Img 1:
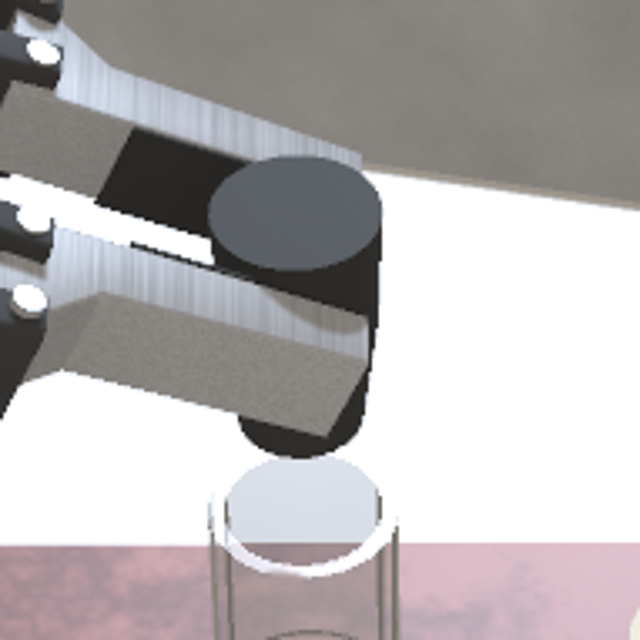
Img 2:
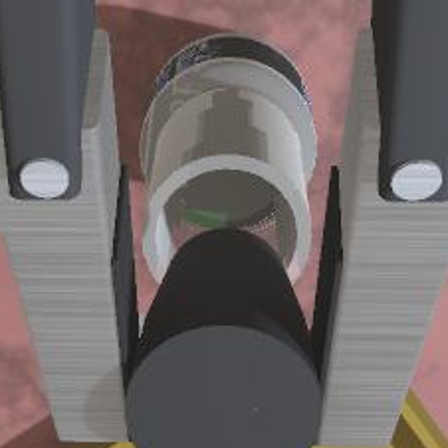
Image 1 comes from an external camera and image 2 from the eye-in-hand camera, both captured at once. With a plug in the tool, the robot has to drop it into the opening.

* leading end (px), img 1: (301,414)
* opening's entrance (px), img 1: (303,508)
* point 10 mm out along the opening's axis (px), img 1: (302,458)
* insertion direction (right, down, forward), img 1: [-0.01, 0.78, 0.62]
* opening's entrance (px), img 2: (226,238)
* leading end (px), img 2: (225,285)
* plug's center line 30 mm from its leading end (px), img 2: (223,383)
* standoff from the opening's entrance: 18.5 mm
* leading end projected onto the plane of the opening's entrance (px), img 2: (226,238)
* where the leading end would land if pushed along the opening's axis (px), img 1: (303,508)
